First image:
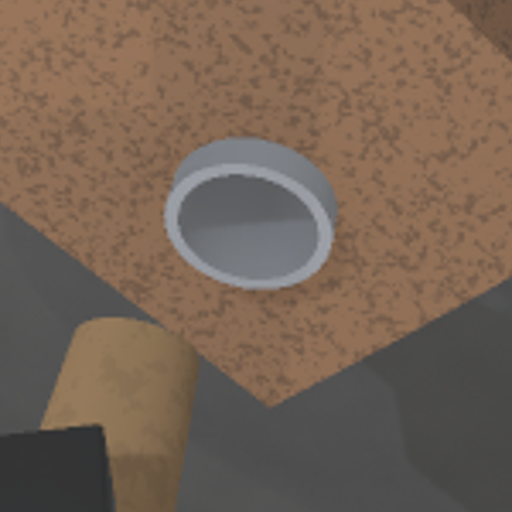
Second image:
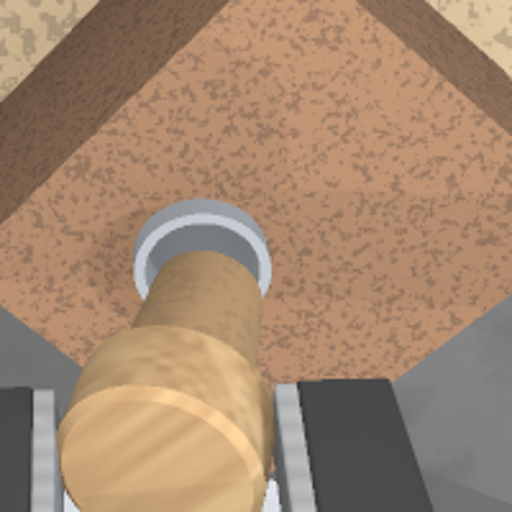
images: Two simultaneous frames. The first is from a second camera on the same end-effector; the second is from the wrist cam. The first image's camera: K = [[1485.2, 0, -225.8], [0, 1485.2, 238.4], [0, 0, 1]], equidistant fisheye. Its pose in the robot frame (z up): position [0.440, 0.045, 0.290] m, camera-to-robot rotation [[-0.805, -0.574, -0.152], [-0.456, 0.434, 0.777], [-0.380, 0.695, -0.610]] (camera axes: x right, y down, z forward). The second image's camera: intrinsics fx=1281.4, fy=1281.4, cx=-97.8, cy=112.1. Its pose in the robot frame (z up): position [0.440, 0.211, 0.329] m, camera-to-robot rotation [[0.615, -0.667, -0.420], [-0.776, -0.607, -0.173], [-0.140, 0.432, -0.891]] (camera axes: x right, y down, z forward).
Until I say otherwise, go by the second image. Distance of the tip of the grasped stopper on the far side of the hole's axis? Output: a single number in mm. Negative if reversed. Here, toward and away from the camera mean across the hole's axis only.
-8.0
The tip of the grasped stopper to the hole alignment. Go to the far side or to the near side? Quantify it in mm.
far side, 8.0 mm
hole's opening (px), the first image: (247, 228)
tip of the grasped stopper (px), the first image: (136, 351)
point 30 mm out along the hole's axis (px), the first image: (188, 458)
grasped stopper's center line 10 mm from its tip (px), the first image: (112, 443)
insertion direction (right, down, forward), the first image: [0.38, -0.69, 0.61]
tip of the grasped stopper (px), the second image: (207, 297)
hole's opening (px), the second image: (202, 272)
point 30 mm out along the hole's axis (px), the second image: (220, 417)
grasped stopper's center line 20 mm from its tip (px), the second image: (177, 399)
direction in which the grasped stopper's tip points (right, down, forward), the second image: [0.35, -0.42, 0.84]
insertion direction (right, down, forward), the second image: [0.14, -0.43, 0.89]
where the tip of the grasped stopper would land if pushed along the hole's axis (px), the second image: (197, 220)
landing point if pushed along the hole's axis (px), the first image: (174, 224)
